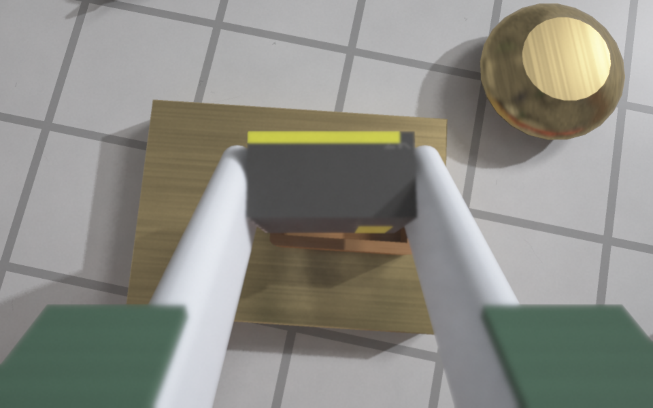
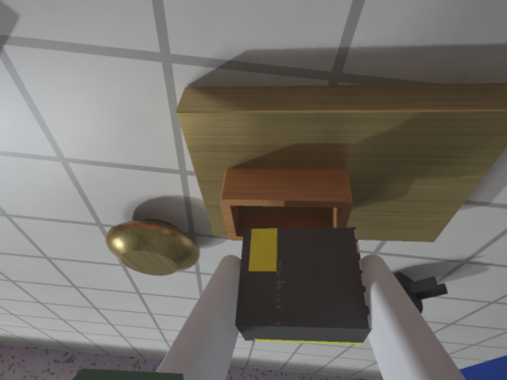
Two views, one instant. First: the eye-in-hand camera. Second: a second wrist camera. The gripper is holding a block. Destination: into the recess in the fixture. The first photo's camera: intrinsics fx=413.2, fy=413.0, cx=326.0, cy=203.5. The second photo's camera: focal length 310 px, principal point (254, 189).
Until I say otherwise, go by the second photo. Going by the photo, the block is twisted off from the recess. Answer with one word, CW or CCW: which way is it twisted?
CCW
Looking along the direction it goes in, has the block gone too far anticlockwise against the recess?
Yes
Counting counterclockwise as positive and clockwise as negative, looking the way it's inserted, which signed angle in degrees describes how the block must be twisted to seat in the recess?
-4°
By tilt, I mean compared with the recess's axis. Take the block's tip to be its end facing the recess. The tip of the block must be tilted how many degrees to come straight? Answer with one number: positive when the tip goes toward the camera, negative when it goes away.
-2°
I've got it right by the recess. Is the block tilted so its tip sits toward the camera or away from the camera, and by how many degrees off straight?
Tip toward the camera, 2°
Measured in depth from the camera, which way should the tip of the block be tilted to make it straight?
Away from the camera
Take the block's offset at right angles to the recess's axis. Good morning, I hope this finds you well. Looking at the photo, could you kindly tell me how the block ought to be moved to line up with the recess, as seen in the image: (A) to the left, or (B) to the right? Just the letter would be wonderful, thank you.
A
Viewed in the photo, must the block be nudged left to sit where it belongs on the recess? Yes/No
Yes
